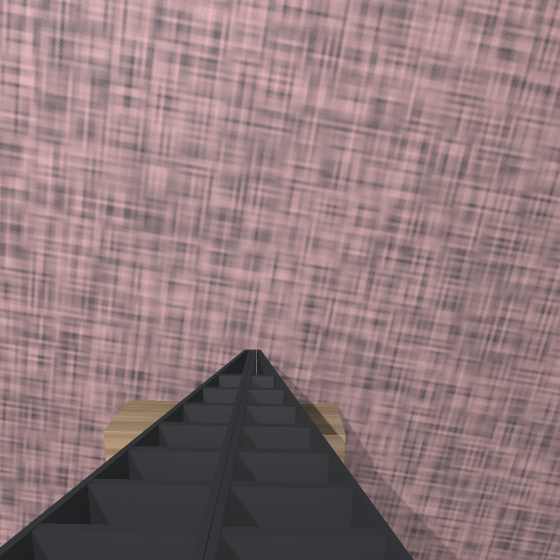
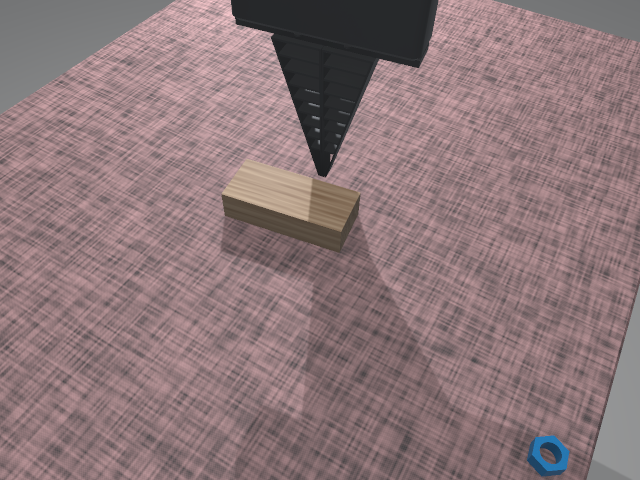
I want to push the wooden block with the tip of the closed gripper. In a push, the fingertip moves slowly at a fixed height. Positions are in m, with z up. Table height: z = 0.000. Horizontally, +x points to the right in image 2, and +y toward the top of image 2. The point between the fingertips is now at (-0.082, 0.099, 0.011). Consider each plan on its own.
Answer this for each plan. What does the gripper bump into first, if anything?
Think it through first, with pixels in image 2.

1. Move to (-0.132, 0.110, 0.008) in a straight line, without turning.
Path of the gripper's tip: (324, 171) to (264, 163)
Height above the table: 0.011 m to 0.008 m
Nothing is in the way.
Answer: Nothing

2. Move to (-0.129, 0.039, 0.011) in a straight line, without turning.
Path of the gripper's tip: (324, 171) to (262, 225)
Height above the table: 0.011 m to 0.011 m
After 0.018 m, a finger hits the wooden block at (307, 177).
Answer: The wooden block

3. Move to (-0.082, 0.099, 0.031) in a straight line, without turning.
Path of the gripper's tip: (324, 171) to (325, 153)
Height above the table: 0.011 m to 0.031 m
Nothing is in the way.
Answer: Nothing

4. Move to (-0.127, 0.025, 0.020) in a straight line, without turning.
Path of the gripper's tip: (324, 171) to (263, 232)
Height above the table: 0.011 m to 0.020 m
After 0.018 m, a finger hits the wooden block at (309, 177).
Answer: The wooden block

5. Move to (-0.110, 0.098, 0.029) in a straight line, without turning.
Path of the gripper's tip: (324, 171) to (290, 155)
Height above the table: 0.011 m to 0.029 m
Nothing is in the way.
Answer: Nothing
